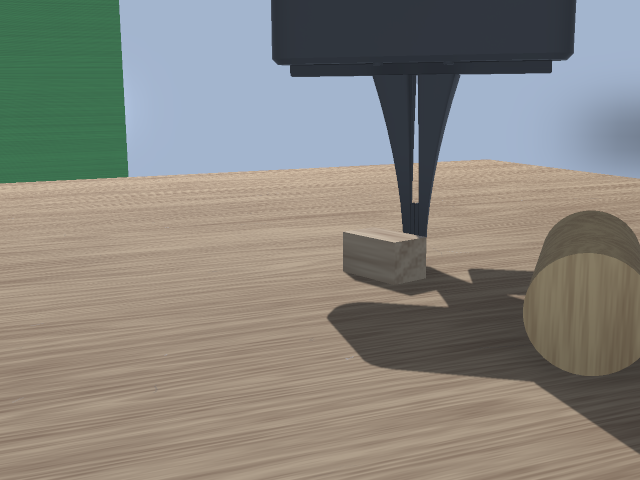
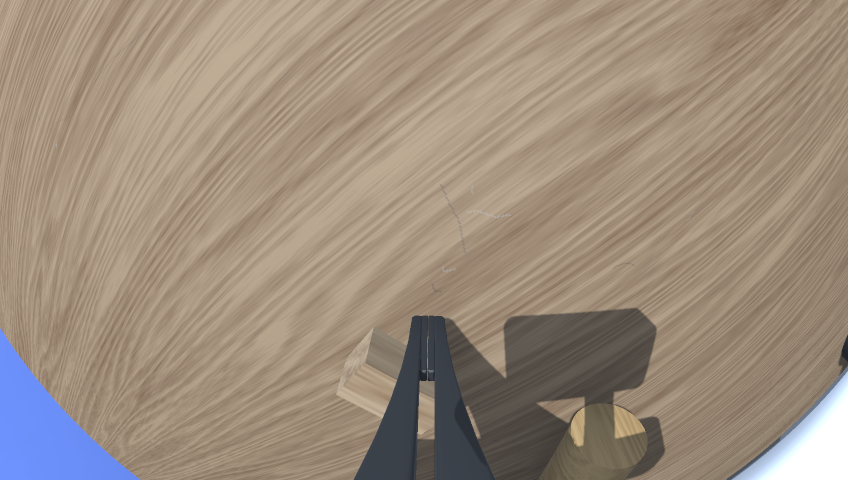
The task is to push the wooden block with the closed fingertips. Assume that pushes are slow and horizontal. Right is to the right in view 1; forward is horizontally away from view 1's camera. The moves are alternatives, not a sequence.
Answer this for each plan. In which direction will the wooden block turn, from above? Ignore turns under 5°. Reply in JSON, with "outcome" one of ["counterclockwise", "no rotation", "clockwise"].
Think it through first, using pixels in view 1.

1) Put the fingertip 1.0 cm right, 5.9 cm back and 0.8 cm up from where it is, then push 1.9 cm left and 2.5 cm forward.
Center of mass: [383, 254]
Path: [453, 265] to [403, 254]
The line of the push goes through the center of mass.
That leaves almost no lever to turn it.
Answer: {"outcome": "no rotation"}

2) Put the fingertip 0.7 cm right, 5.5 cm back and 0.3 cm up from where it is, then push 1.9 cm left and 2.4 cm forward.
Center of mass: [383, 254]
Path: [445, 273] to [398, 262]
The line of the push goes through the center of mass.
That leaves almost no lever to turn it.
Answer: {"outcome": "no rotation"}

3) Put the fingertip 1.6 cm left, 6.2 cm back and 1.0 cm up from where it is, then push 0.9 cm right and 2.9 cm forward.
Center of mass: [383, 254]
Path: [394, 263] to [407, 250]
Looking along the push, its line passes 1.3 cm right of the center of mass.
Pushing on the right turns it counterclockwise.
Answer: {"outcome": "counterclockwise"}
